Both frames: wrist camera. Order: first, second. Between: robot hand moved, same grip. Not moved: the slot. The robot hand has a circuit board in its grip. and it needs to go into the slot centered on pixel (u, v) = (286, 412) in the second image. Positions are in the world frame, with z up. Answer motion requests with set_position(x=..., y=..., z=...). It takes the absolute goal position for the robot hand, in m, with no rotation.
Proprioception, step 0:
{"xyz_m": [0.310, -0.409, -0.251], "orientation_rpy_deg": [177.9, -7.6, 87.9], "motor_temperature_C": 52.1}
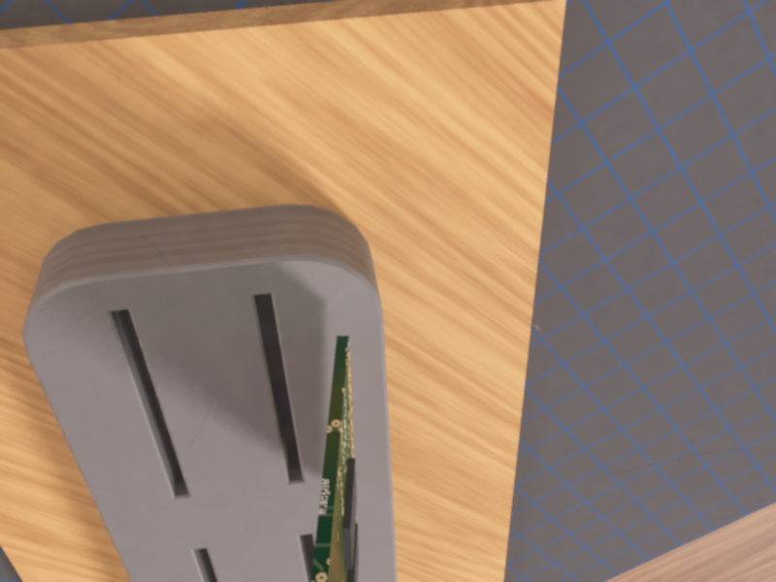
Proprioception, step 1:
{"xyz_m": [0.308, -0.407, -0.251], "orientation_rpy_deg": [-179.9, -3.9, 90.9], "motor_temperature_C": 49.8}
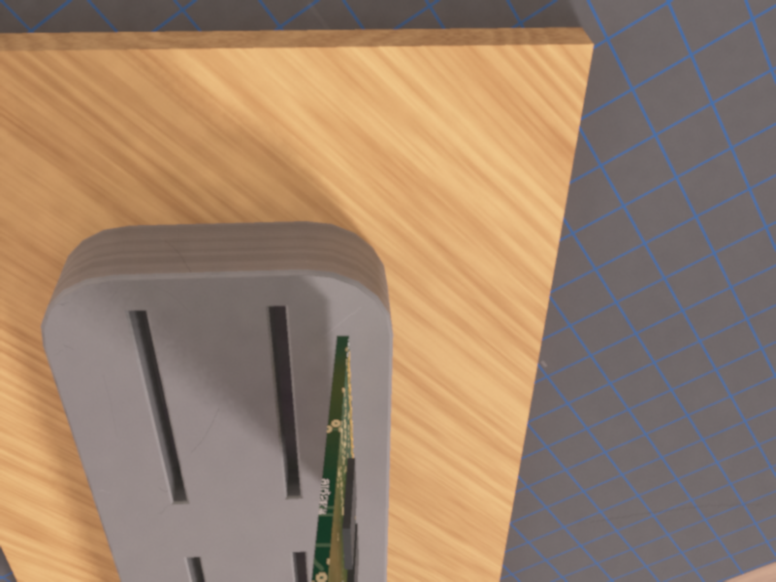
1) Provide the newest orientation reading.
[-179.9, -3.9, 90.9]
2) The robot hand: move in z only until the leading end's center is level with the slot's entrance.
set_position(x=0.308, y=-0.407, z=-0.254)
